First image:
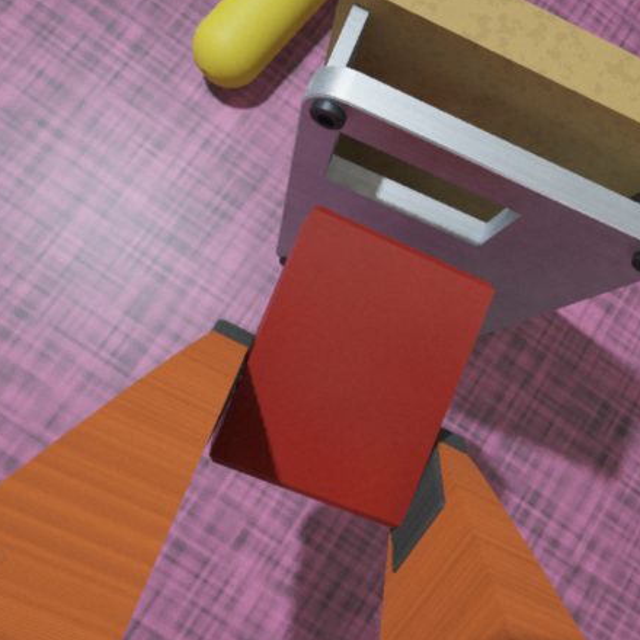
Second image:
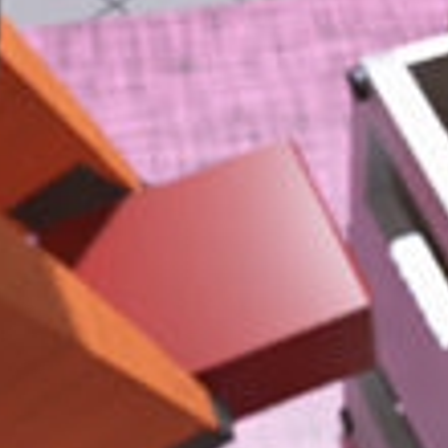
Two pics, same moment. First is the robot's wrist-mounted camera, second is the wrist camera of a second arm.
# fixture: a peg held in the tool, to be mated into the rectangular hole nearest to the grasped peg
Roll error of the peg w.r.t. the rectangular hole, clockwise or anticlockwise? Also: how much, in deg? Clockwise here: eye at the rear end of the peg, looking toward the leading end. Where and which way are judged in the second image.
clockwise, 4°
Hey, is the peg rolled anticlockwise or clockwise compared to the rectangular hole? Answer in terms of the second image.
clockwise
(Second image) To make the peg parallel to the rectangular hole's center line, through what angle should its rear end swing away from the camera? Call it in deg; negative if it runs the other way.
-5
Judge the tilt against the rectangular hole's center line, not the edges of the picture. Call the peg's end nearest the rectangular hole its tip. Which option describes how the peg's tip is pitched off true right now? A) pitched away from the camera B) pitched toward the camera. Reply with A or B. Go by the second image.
B
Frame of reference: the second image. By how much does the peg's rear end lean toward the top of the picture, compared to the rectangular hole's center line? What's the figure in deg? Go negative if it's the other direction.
-4
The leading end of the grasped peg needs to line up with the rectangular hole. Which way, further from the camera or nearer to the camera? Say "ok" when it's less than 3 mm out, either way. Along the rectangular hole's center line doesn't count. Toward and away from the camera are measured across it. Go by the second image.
ok
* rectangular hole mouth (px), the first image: (415, 194)
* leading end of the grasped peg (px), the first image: (393, 251)
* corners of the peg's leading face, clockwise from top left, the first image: (320, 205), (489, 283), (453, 289), (308, 223)
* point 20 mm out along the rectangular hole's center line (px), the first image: (381, 280)
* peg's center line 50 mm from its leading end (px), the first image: (299, 481)
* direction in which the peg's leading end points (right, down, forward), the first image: [0.38, -0.92, 0.06]
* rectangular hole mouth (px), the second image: (407, 233)
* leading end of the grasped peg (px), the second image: (336, 249)
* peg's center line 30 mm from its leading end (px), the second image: (181, 309)
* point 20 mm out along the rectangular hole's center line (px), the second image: (305, 265)
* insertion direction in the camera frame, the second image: [0.94, -0.28, 0.21]
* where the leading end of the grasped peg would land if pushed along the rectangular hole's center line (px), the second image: (407, 227)
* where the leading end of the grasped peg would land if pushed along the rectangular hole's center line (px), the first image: (417, 191)
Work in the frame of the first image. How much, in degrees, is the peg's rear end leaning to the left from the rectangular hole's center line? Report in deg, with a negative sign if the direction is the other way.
1
